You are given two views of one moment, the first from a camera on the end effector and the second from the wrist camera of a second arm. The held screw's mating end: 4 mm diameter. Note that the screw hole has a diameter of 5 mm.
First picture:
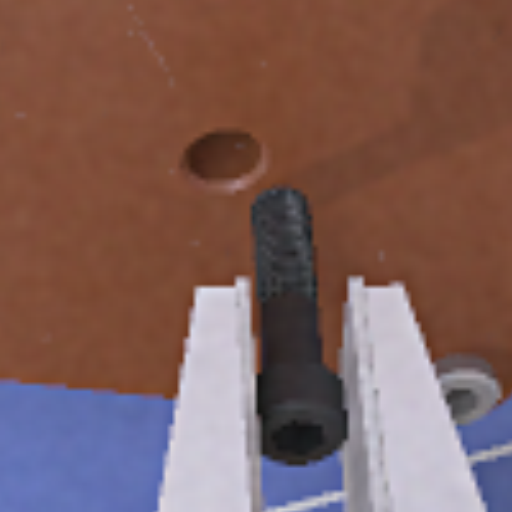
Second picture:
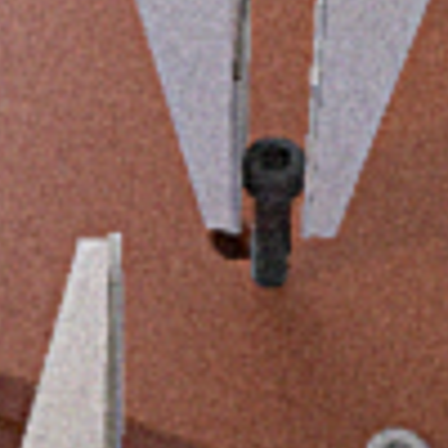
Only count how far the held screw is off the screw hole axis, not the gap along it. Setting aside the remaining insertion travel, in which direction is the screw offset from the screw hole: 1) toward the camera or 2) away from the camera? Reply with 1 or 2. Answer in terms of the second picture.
1

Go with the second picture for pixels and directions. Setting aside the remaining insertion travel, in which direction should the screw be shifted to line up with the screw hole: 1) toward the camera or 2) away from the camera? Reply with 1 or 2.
2

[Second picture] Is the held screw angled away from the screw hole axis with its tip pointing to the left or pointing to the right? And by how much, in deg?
right, 4 degrees

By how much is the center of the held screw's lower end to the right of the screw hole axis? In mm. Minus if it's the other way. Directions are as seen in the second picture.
4.1

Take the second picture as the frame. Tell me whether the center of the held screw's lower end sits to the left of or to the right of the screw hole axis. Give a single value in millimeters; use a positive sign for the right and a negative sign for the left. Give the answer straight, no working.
4.1
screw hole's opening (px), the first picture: (225, 161)
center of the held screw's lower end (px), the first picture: (280, 205)
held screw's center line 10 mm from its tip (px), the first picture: (289, 319)
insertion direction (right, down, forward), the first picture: [-0.10, -0.71, 0.70]
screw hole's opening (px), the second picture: (236, 238)
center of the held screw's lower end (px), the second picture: (269, 274)
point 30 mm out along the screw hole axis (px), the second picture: (264, 52)
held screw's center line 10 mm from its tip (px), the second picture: (272, 217)
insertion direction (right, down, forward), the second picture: [-0.08, 0.62, 0.78]
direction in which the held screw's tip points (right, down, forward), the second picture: [-0.01, 0.63, 0.78]
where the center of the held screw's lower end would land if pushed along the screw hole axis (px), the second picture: (269, 276)
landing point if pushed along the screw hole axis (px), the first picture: (279, 202)
